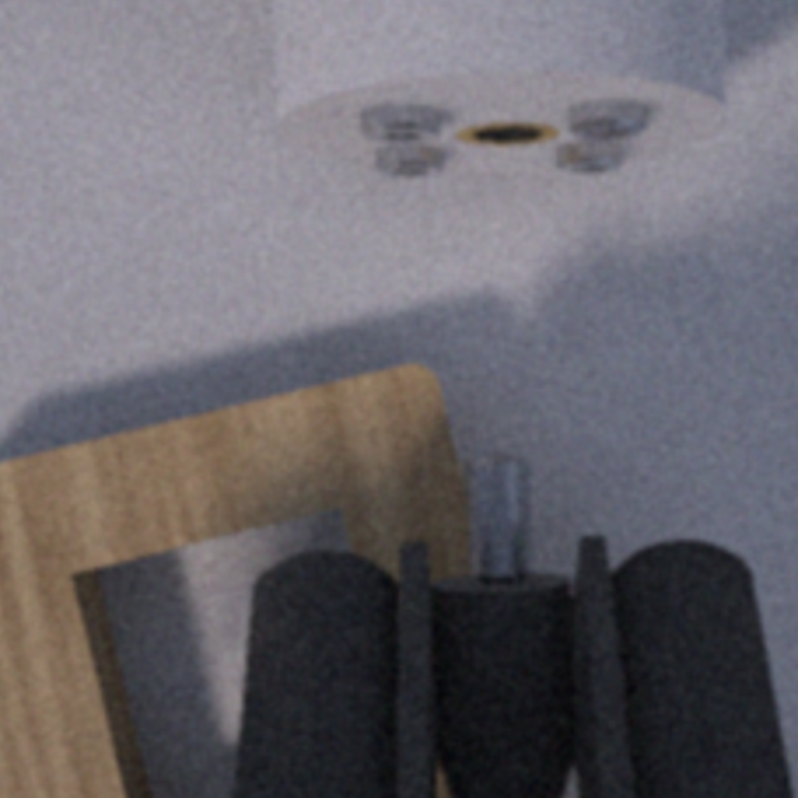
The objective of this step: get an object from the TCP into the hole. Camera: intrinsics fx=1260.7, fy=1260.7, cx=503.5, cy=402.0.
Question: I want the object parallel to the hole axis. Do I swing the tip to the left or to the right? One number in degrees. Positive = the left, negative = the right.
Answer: 0
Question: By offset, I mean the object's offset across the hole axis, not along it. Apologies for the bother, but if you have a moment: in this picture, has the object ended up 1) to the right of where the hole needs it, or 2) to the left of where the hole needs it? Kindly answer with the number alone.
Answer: 2
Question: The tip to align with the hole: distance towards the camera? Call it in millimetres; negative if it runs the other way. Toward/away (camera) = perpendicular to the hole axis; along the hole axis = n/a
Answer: 1.4
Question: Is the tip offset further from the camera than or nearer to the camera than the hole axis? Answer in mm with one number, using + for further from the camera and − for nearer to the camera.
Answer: 1.4
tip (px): (498, 453)
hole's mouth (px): (507, 134)
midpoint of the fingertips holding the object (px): (502, 601)
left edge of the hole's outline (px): (471, 135)
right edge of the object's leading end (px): (520, 452)
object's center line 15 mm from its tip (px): (503, 628)
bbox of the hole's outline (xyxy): [471, 126, 544, 142]
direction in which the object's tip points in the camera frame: [-0.03, -1.00, 0.01]
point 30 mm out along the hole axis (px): (517, 486)
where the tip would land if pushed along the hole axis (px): (489, 138)
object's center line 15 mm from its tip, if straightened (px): (503, 628)
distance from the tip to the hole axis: 2.1 mm
